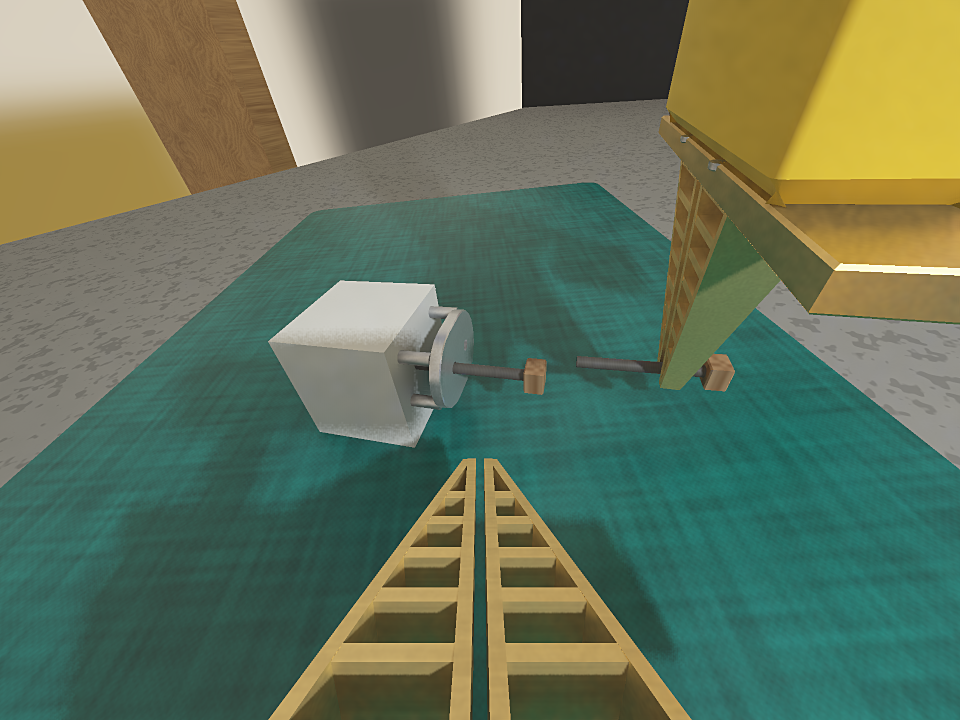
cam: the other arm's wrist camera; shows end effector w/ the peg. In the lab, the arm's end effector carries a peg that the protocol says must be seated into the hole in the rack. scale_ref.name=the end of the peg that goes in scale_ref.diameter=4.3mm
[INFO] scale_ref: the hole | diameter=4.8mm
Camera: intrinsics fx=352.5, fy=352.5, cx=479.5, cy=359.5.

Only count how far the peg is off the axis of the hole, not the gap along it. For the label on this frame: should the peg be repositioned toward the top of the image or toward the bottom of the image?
Top
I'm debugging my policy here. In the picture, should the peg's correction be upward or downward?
Upward
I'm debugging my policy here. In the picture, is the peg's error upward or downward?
Downward
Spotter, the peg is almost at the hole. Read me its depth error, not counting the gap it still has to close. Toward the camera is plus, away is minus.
+3 mm
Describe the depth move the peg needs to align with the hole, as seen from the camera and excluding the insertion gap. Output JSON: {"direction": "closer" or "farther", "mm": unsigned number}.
{"direction": "farther", "mm": 3}
